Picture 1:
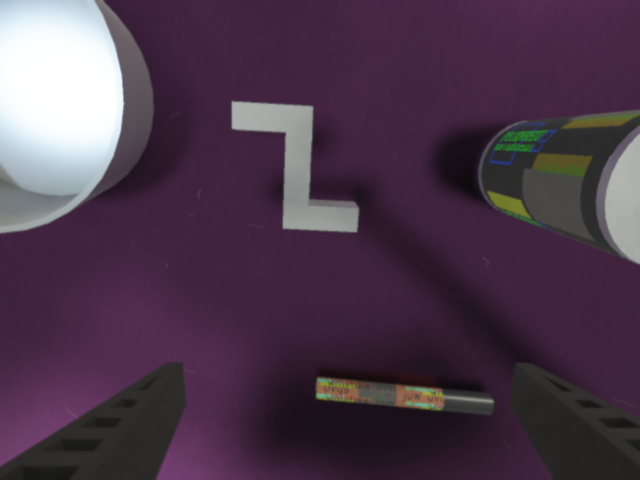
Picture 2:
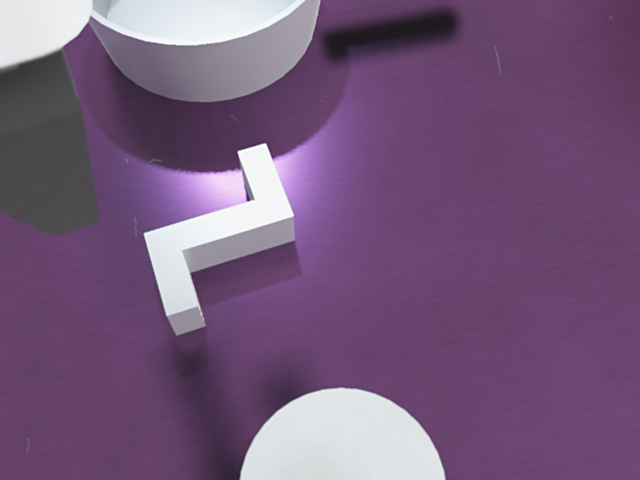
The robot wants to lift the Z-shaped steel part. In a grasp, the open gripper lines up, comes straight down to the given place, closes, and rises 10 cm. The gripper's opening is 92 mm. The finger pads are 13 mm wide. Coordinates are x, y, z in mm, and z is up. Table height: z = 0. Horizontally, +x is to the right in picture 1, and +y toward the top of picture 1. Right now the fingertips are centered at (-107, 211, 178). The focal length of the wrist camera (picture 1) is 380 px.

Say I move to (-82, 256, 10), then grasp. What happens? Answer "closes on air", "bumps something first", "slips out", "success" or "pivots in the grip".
bumps something first

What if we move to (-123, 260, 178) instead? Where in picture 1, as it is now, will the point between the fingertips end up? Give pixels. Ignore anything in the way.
(287, 211)

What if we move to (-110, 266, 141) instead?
(332, 175)

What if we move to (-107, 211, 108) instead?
(336, 289)

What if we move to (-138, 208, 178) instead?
(238, 392)
